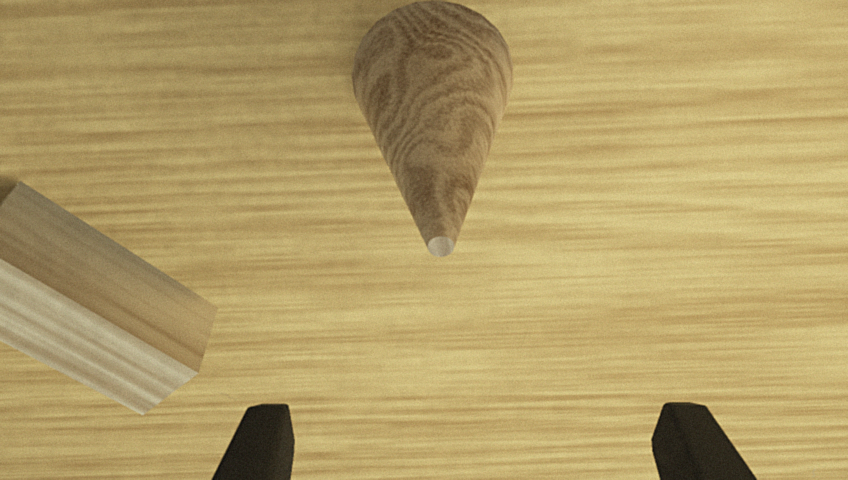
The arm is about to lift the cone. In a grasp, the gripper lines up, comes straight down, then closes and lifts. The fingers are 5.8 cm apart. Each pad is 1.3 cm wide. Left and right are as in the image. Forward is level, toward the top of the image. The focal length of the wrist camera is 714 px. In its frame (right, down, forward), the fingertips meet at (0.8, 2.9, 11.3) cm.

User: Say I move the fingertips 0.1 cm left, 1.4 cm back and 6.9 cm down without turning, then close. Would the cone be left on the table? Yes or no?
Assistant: Yes

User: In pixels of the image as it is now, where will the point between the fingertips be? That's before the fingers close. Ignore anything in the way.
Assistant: (447, 225)

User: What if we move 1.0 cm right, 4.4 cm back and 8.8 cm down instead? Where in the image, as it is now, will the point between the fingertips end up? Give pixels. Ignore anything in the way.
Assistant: (480, 265)

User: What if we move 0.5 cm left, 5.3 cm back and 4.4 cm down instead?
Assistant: (434, 406)

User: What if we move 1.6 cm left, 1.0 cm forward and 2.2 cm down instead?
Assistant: (376, 283)
